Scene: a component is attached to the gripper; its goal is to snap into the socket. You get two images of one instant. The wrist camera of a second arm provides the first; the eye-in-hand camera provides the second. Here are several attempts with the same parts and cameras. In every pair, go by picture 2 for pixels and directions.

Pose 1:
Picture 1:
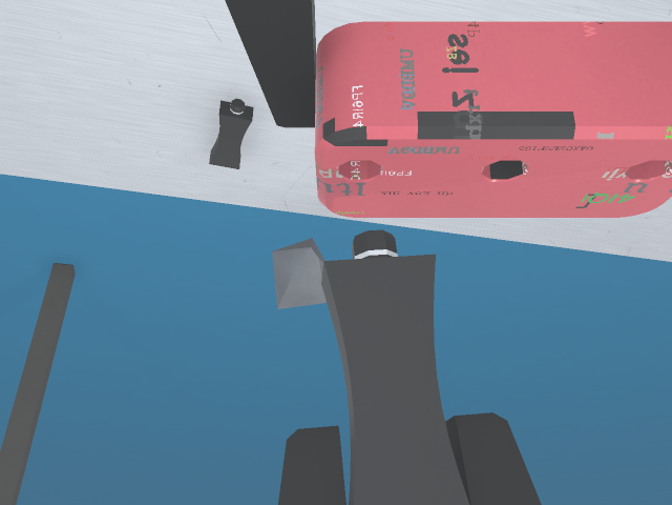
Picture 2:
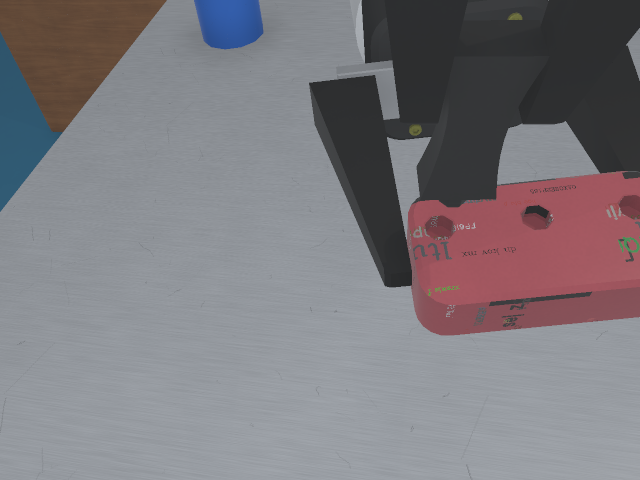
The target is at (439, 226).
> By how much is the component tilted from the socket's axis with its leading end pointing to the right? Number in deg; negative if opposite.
-4
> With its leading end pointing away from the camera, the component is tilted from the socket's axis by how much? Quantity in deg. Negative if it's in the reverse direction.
-4
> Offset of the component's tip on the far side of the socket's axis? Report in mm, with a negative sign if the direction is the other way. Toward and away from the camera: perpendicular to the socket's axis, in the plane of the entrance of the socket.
1.0
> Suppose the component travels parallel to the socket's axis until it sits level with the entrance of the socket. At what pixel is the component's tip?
(446, 224)
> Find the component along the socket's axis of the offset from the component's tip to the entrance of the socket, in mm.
11.9 mm

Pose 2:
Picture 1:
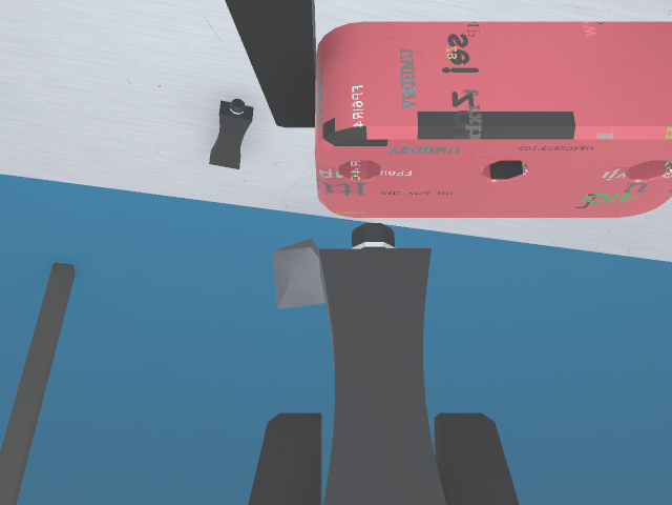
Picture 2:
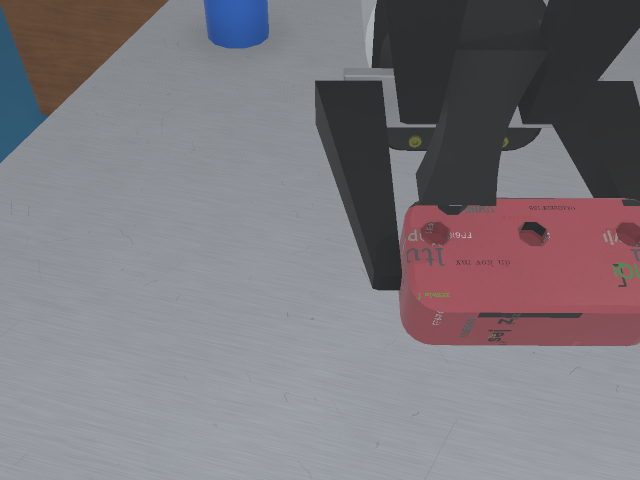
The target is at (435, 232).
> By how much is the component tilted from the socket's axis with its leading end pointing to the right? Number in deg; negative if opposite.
1
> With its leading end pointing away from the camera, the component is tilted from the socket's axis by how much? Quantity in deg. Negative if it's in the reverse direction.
-6
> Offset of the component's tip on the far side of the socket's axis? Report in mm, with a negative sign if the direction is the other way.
1.0
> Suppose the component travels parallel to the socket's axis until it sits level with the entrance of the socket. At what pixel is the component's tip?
(443, 231)
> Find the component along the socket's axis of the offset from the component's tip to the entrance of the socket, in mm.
10.8 mm

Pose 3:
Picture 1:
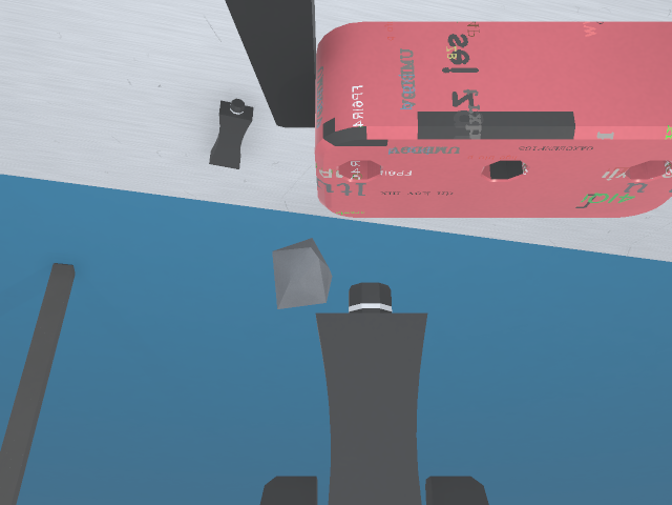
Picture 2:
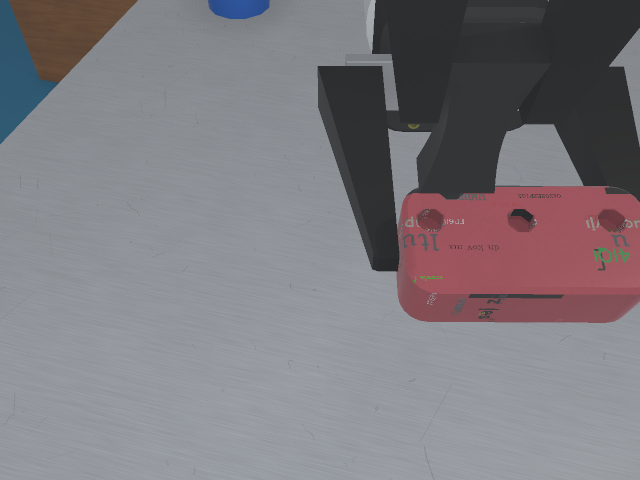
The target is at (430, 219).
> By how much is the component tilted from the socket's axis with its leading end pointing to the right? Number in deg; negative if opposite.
0
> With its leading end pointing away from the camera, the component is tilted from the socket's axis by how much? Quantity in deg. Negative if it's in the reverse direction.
0
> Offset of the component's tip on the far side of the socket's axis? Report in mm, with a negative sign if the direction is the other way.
-2.4
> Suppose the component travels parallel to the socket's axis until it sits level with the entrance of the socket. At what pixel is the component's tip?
(437, 229)
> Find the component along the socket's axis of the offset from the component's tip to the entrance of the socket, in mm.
18.9 mm

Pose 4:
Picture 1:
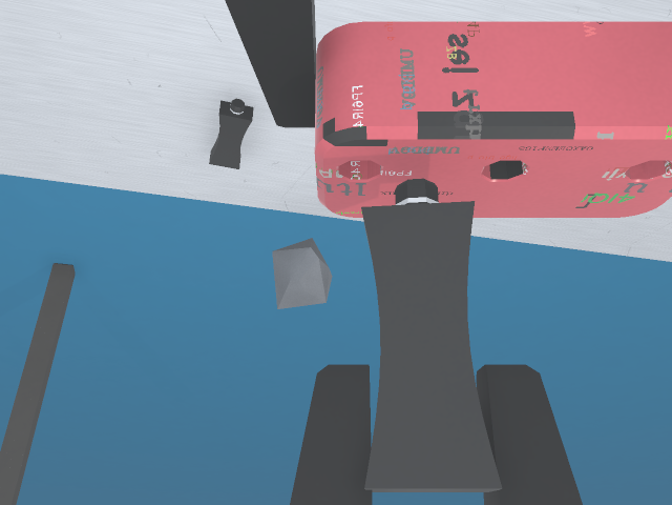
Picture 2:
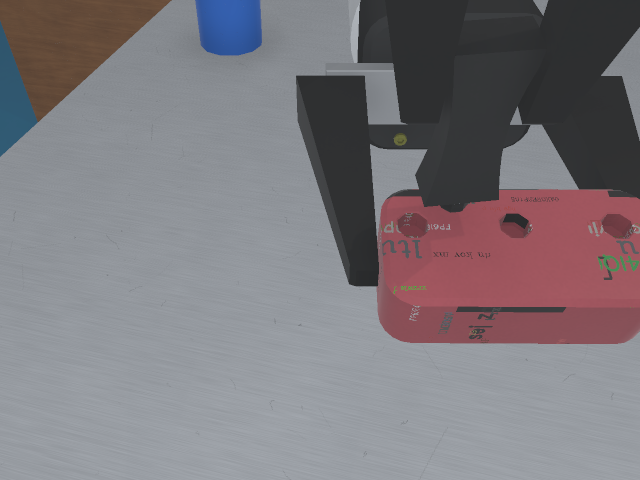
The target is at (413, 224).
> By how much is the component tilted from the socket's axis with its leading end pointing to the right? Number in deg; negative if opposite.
1
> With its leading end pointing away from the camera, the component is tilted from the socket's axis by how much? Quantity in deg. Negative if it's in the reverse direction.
-3
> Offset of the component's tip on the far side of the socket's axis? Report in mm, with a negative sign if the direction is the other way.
5.3
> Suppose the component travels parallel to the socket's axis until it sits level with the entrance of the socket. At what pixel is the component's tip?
(448, 214)
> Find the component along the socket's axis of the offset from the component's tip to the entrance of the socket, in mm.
4.5 mm
